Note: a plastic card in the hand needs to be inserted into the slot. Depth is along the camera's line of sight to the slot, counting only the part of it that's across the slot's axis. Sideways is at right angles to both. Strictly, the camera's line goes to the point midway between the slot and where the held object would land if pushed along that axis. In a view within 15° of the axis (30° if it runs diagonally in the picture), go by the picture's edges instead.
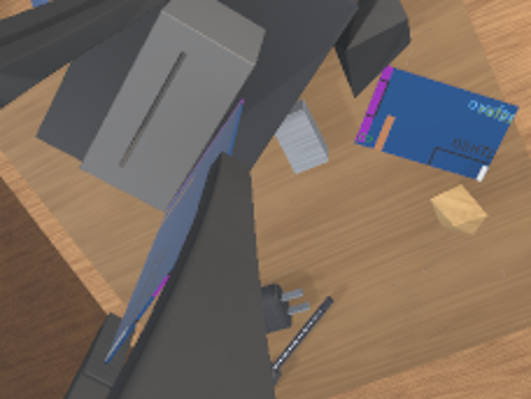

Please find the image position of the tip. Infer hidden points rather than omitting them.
(204, 155)

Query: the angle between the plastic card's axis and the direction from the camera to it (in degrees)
24°

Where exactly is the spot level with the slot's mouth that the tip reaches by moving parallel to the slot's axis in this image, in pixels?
(206, 150)

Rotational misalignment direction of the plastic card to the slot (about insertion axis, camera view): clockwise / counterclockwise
clockwise

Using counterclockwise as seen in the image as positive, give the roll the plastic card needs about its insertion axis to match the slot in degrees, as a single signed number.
3

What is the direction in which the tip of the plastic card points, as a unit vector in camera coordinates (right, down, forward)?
[0.00, -0.33, 0.94]

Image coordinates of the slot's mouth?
(151, 112)

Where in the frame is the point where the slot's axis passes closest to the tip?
(148, 117)

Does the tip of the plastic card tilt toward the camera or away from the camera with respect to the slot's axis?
away

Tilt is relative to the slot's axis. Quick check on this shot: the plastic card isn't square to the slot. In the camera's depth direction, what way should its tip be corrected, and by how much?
Toward the camera, 6°

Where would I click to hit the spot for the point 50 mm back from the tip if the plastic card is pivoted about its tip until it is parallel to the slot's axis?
(176, 231)

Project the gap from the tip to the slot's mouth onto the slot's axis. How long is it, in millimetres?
4.3 mm

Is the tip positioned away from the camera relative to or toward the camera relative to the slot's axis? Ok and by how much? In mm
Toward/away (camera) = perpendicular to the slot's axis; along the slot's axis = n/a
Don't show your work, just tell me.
away, 4.5 mm

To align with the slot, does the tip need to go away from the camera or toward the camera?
toward

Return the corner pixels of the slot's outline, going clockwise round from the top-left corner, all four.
(181, 51), (187, 54), (123, 168), (118, 165)
